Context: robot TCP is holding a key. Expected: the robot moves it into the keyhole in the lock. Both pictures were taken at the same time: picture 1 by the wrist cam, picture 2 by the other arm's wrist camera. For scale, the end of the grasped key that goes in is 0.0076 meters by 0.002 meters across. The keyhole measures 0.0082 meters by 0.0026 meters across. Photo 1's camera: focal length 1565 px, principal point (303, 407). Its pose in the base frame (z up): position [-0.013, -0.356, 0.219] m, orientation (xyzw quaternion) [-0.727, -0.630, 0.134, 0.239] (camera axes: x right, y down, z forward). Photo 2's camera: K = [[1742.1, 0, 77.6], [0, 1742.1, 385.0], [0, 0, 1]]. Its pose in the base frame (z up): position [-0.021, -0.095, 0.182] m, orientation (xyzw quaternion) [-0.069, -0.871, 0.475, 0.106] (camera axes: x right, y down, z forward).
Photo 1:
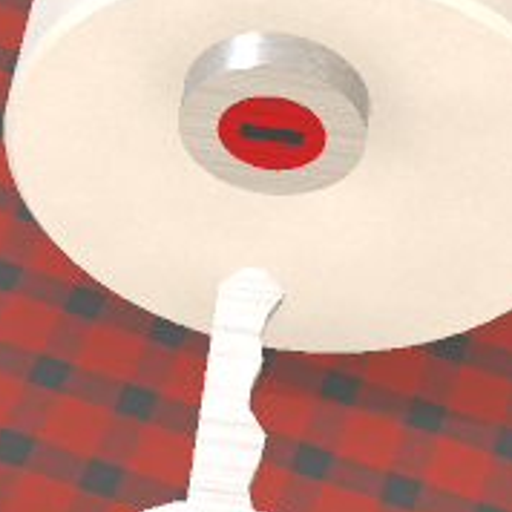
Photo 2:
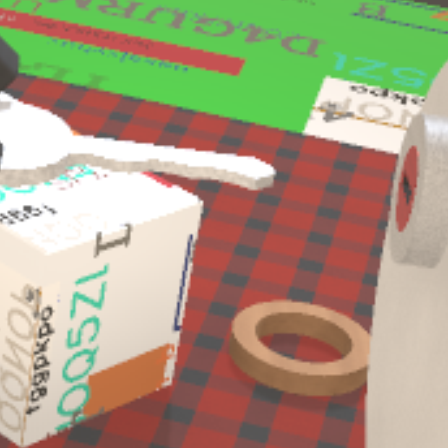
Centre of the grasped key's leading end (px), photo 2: (273, 176)
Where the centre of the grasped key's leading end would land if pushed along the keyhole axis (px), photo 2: (406, 193)
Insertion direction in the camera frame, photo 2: [0.99, 0.12, 0.03]
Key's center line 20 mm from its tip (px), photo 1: (234, 416)
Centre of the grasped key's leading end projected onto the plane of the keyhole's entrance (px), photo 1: (272, 138)
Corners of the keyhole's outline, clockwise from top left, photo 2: (405, 170), (411, 192), (408, 207), (402, 185)
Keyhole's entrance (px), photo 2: (407, 188)
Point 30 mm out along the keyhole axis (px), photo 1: (244, 331)

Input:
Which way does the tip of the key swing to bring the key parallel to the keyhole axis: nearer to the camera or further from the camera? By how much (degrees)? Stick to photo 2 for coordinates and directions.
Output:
0°
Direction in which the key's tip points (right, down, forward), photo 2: [0.99, 0.12, 0.03]
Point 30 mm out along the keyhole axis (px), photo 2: (217, 164)
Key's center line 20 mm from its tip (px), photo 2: (146, 160)
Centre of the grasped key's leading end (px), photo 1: (254, 273)

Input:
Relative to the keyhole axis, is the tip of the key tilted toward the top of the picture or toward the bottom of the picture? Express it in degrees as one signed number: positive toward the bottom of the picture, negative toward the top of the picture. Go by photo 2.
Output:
0

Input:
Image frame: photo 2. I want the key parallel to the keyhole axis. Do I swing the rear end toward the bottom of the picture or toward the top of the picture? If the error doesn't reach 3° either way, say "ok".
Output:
ok

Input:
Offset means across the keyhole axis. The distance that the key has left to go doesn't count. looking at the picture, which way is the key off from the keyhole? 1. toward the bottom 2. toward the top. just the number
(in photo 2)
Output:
1
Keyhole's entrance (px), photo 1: (271, 134)

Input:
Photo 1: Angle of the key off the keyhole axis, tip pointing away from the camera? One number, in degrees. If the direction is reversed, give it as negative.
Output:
0
